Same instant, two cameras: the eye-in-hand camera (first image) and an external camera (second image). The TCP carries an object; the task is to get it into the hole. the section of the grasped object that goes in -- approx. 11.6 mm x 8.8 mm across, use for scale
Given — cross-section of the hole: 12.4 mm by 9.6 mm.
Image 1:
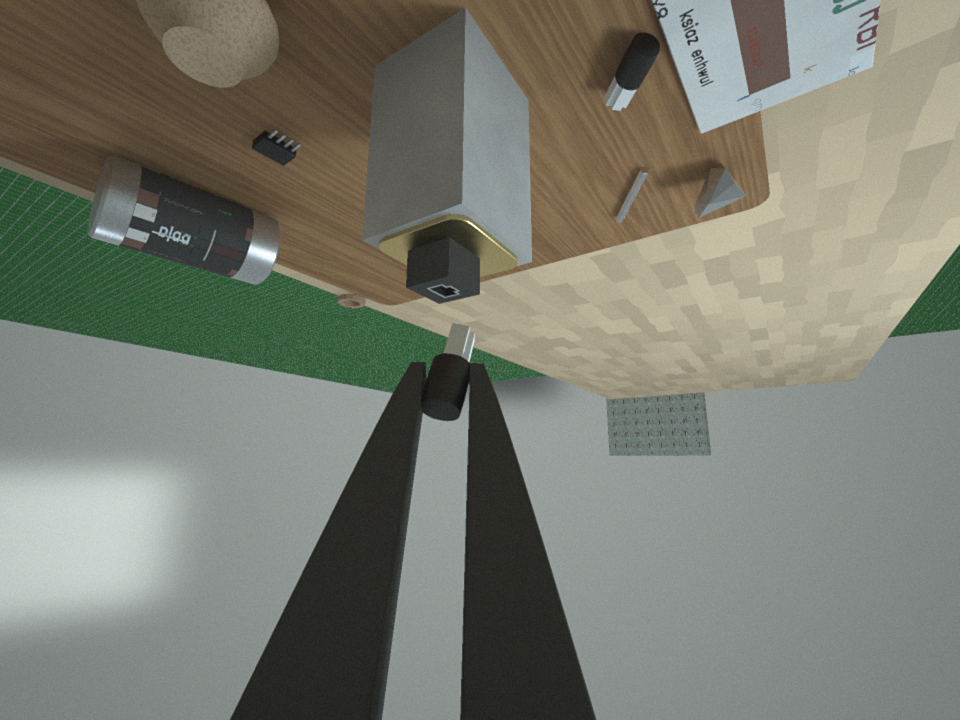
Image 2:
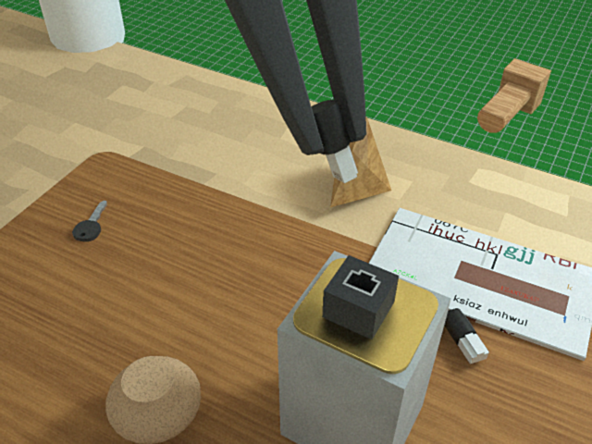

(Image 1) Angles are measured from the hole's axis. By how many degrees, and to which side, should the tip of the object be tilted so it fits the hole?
11° to the left

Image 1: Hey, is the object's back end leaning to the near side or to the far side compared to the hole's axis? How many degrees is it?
near side, 23°

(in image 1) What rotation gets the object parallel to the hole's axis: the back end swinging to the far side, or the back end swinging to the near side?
far side

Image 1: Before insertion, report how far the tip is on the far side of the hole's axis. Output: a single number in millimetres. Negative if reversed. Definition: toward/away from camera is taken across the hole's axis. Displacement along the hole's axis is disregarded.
-35

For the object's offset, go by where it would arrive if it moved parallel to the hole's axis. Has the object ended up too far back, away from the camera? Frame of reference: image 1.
No

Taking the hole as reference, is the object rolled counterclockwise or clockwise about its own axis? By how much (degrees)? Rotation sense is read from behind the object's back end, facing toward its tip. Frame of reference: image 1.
clockwise, 34°
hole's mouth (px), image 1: [443, 291]
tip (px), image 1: [460, 334]
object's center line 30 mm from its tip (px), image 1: [443, 399]
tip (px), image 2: [345, 177]
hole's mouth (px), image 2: [361, 282]
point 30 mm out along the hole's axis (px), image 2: [366, 235]
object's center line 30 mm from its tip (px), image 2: [324, 116]
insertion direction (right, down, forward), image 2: [0.00, 0.72, 0.69]
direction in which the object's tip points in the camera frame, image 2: [0.34, 0.84, 0.42]
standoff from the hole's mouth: 31 mm
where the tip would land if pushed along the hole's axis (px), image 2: [341, 227]
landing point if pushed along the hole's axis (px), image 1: [461, 258]
